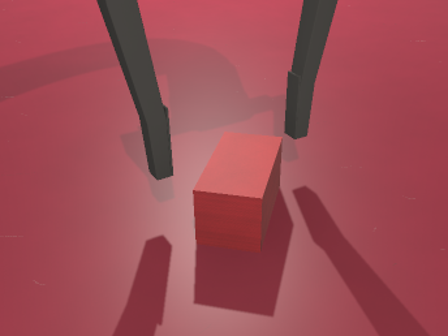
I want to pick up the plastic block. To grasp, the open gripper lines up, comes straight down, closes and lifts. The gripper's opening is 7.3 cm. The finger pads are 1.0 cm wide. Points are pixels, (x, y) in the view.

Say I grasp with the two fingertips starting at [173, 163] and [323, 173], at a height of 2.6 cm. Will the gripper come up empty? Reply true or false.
false
